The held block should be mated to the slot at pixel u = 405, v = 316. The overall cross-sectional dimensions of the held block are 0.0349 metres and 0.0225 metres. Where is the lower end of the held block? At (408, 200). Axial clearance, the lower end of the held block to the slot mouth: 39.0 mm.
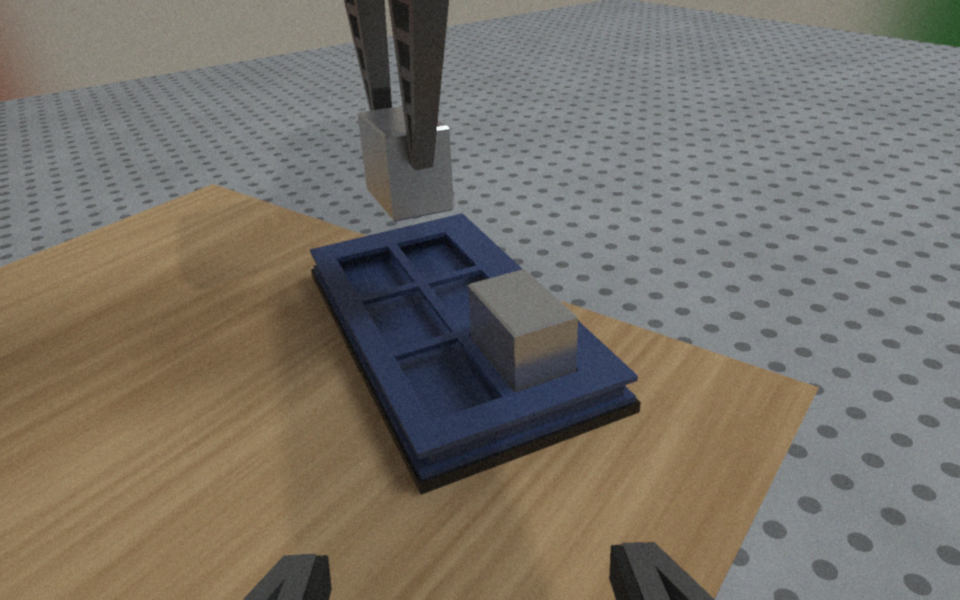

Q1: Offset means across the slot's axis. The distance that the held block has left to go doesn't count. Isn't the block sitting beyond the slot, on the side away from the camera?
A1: Yes

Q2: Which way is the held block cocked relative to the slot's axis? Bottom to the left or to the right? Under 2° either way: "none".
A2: none

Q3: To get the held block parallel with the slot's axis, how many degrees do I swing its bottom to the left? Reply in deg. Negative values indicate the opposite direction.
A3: -1

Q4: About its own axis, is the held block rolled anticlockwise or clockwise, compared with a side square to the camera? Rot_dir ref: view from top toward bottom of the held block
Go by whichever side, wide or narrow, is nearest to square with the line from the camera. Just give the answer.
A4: anticlockwise

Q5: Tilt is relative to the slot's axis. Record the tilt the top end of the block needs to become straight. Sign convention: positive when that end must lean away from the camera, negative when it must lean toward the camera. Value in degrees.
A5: -2°

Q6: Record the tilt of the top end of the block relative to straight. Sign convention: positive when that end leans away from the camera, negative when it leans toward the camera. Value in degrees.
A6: 2°
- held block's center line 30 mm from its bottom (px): (401, 119)
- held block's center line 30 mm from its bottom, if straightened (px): (399, 120)
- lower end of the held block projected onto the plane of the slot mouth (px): (418, 289)
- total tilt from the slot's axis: 2°
